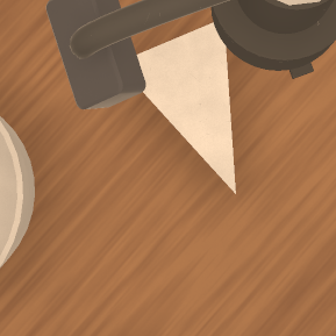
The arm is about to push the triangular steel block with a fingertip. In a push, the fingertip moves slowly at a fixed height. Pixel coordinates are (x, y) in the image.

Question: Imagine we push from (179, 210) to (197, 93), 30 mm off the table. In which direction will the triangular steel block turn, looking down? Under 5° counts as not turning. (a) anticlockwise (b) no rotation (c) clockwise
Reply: a
